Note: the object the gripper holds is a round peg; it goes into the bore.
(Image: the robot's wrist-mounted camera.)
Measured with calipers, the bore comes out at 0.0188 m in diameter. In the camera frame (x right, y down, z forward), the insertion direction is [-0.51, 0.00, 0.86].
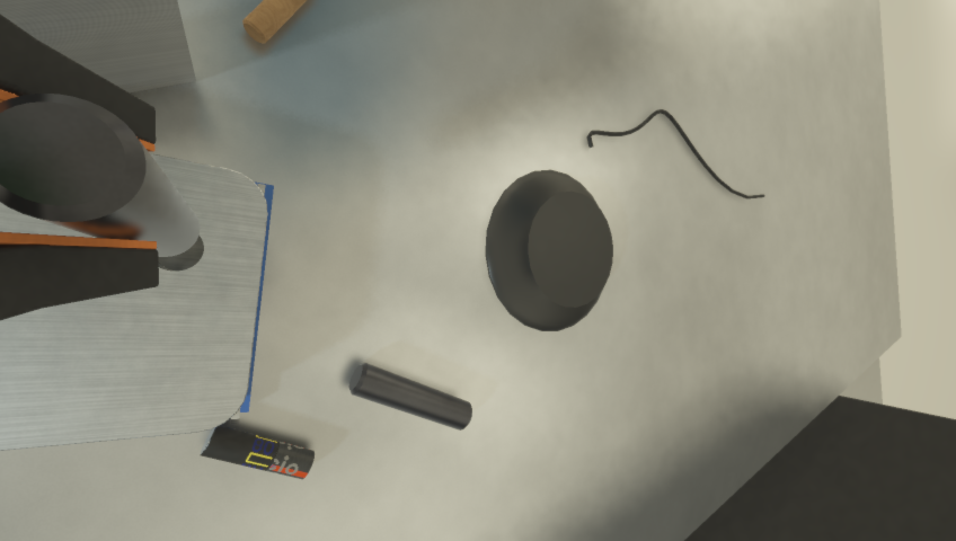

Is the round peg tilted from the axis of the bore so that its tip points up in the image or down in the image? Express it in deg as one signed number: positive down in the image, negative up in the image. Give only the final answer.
2
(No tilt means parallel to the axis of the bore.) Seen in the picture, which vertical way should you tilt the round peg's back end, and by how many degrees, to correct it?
Down, 2°
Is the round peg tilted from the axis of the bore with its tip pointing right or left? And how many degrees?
right, 1°
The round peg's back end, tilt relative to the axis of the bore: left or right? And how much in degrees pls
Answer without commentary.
left, 1°
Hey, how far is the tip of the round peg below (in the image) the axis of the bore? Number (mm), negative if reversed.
-4.1
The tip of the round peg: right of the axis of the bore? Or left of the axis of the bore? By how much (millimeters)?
right, 1.8 mm
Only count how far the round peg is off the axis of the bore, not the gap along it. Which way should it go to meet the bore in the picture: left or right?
Left
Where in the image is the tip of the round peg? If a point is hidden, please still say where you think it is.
(164, 227)
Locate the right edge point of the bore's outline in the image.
(203, 248)
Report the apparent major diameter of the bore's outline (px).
59 px
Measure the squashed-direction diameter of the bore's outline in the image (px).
47 px
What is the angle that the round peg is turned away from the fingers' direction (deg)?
31°
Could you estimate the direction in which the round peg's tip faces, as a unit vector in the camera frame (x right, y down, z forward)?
[-0.50, 0.04, 0.87]
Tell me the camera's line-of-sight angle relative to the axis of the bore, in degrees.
7°
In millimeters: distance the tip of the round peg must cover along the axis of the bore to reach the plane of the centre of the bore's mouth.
Hard to tell when looking along the axis: roughly 29 to 50 mm. A look from the side would settle it.
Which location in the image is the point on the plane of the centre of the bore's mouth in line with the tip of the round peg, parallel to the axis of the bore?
(180, 237)
